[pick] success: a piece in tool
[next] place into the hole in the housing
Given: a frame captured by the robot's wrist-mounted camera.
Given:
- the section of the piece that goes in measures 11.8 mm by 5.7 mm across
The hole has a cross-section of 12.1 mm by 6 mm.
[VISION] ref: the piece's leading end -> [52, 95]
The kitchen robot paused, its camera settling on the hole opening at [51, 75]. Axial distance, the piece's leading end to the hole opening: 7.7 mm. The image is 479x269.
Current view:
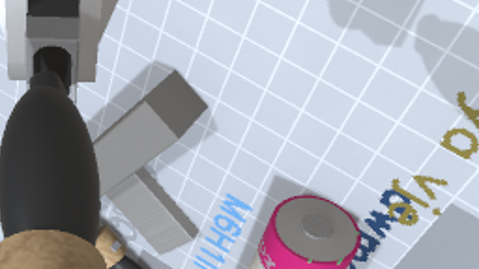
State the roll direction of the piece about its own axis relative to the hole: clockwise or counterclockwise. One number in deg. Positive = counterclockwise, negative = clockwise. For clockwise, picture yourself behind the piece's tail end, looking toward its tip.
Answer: 22
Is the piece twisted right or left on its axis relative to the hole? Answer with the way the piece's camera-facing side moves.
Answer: left
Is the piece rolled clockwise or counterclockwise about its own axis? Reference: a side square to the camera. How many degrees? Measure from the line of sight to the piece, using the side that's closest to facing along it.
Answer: counterclockwise, 22 deg
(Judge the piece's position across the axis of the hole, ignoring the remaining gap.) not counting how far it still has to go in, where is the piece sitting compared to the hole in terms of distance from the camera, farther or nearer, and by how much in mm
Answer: nearer, 2.1 mm
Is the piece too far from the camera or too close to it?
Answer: Too close to the camera, by 2.1 mm.
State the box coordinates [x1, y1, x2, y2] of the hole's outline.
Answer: [35, 48, 68, 100]
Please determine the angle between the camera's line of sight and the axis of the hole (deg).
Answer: 41 deg
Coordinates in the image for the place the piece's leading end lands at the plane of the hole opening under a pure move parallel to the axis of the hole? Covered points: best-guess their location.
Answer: [52, 66]
